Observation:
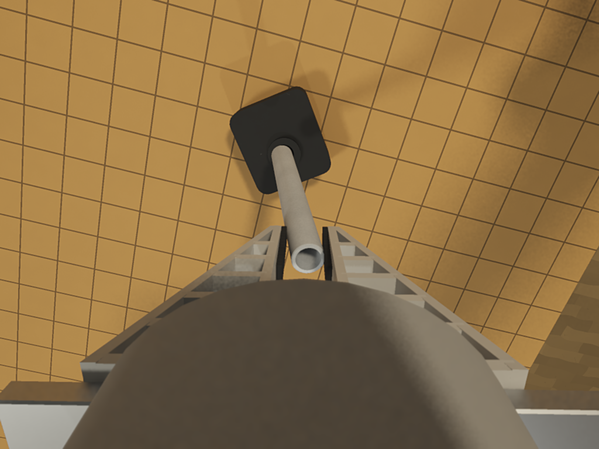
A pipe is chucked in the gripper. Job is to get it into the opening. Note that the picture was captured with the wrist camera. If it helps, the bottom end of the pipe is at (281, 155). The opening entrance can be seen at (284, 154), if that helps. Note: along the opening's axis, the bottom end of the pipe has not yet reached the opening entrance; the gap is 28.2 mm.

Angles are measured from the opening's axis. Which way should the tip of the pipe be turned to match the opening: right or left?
Right
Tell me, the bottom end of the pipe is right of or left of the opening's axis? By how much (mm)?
0.2 mm left
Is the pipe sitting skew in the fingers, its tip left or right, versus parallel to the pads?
left
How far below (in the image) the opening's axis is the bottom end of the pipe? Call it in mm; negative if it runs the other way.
-5.5
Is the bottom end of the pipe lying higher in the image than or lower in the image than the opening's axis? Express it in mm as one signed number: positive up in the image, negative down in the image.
5.5
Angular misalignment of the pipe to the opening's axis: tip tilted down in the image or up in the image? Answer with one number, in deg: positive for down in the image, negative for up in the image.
-6
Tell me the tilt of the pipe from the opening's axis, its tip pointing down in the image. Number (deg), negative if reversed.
-6
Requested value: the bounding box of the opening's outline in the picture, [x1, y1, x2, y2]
[274, 144, 293, 164]
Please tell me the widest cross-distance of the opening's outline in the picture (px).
20
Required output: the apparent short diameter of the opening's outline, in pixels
19
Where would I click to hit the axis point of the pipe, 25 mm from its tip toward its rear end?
(285, 169)
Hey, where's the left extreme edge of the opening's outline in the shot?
(274, 154)
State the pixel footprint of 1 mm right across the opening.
1.5
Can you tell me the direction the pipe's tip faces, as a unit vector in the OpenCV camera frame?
[-0.12, -0.45, 0.89]
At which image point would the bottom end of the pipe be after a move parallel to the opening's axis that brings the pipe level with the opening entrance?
(283, 146)
